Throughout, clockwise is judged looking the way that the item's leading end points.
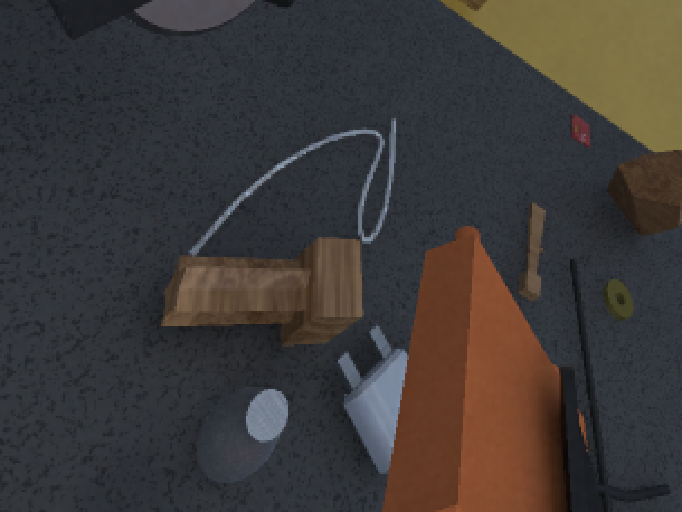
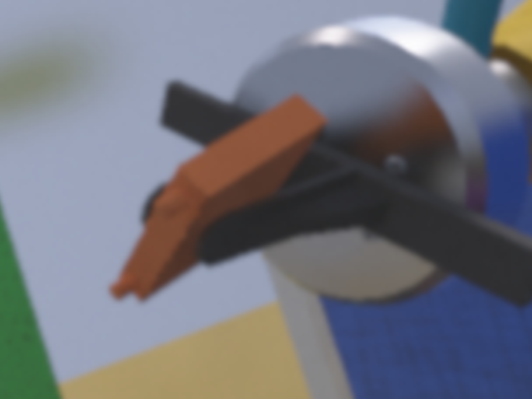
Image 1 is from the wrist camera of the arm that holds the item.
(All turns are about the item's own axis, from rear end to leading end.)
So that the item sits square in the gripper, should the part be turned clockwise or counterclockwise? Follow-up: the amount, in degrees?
clockwise, 23.6°
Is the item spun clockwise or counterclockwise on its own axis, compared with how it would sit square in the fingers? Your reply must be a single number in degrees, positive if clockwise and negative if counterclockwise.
-23.6
